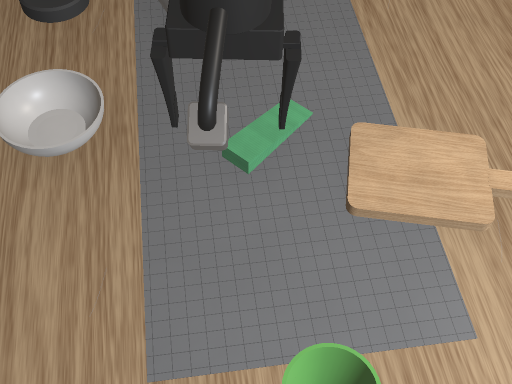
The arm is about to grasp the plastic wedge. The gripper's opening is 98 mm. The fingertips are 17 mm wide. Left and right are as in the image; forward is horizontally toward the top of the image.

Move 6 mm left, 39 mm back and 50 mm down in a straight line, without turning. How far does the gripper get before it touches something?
All the way
